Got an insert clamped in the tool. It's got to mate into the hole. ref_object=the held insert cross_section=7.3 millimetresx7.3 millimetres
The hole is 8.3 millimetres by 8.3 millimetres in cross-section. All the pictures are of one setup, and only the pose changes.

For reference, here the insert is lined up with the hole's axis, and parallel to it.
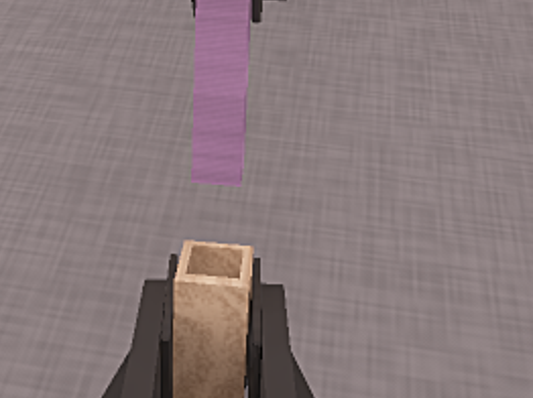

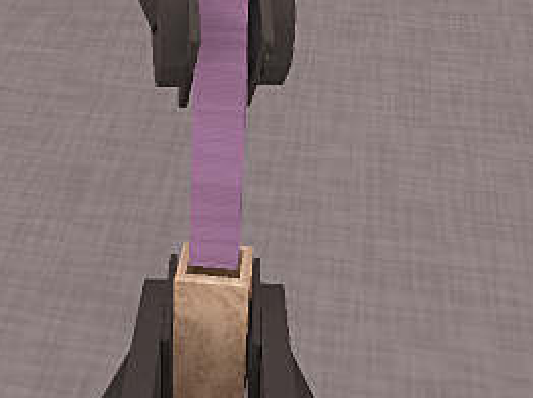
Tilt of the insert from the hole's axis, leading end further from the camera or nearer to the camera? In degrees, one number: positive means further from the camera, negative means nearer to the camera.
0
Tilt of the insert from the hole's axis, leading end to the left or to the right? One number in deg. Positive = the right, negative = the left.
0
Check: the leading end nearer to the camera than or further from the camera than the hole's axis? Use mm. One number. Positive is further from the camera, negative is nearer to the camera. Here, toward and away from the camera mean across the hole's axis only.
-0.1
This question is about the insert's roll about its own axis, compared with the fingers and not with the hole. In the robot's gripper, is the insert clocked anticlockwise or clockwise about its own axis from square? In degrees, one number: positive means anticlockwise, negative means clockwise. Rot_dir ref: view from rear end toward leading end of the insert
-13
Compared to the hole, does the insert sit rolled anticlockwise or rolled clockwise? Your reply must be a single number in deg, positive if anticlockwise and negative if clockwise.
0
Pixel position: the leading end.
(215, 254)

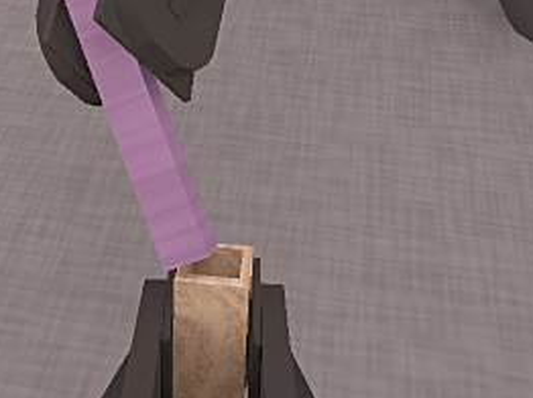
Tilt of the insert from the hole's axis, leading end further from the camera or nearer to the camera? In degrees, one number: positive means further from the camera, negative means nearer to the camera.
-21
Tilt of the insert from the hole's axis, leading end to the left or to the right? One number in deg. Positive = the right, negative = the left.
23
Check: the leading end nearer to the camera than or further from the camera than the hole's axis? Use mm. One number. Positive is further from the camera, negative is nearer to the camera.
-3.6
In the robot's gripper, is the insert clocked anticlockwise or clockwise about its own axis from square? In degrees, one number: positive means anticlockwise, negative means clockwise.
19
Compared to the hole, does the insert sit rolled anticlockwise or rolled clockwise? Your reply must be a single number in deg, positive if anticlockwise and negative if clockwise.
-1
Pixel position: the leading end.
(191, 257)

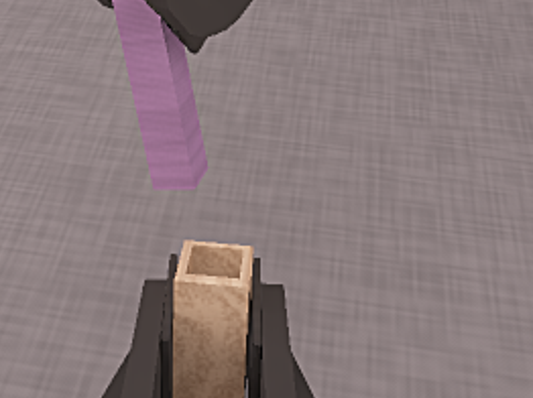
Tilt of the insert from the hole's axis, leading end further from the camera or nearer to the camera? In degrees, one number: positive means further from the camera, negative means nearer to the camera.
-1
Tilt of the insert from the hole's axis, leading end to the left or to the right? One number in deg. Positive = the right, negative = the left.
12
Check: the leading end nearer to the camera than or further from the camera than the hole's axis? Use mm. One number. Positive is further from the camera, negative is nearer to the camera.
11.1
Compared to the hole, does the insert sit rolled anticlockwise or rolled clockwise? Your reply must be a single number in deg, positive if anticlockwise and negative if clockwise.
-11
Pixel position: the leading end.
(181, 178)

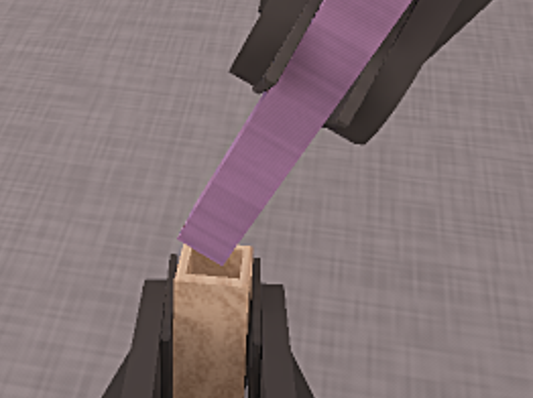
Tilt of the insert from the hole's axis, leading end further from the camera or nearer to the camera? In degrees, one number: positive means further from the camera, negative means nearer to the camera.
25
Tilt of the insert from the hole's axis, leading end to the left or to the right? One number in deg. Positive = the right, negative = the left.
-20
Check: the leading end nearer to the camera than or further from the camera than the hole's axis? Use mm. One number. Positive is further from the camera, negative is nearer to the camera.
-10.2
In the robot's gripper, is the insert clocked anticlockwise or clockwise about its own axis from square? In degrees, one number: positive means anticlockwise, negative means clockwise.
0
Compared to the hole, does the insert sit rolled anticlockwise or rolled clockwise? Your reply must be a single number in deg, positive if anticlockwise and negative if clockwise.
-11
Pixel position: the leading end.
(208, 233)

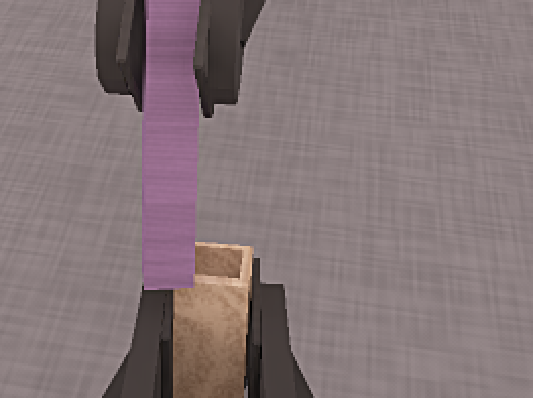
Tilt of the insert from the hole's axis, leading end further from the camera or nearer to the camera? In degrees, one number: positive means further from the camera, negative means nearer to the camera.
0
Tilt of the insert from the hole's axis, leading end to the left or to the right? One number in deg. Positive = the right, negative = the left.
0
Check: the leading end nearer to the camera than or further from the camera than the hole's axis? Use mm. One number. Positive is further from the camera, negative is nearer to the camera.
-5.3
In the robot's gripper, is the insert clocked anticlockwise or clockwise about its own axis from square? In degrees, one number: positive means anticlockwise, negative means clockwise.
14
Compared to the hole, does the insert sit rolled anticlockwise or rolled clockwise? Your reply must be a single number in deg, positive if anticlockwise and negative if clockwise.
14
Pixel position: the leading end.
(167, 275)

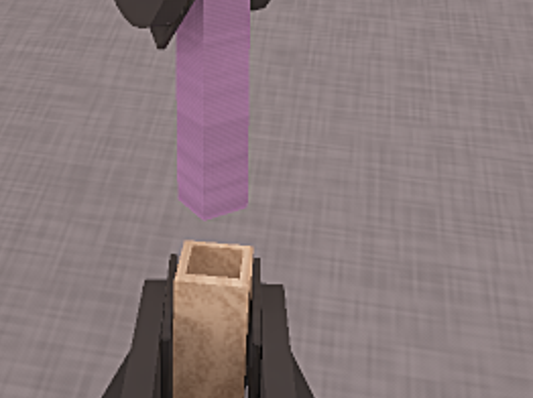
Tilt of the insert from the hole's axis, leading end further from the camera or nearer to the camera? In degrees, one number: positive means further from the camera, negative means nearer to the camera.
0
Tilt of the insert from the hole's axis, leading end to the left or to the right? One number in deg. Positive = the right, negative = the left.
2
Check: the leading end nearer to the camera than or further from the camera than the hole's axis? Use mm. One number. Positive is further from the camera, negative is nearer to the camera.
-7.3
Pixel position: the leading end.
(212, 203)

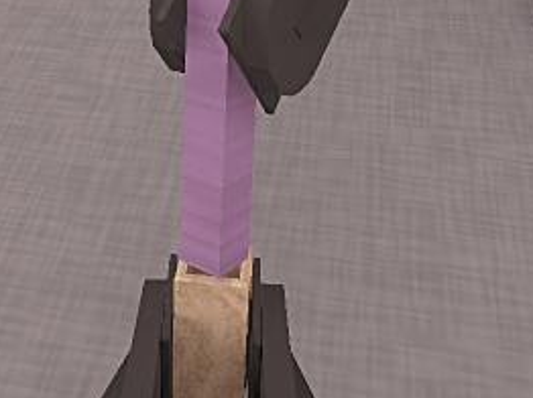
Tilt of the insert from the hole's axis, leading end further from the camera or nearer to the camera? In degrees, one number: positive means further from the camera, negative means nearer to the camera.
-2
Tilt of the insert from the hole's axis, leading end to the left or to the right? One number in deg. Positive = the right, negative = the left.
0
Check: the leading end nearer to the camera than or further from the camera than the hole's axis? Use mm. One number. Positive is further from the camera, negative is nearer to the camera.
-5.4
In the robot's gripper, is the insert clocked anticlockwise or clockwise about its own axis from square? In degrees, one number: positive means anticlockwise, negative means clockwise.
-8
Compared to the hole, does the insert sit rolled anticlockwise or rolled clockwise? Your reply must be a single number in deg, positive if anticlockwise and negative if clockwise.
-32
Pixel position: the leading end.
(214, 259)
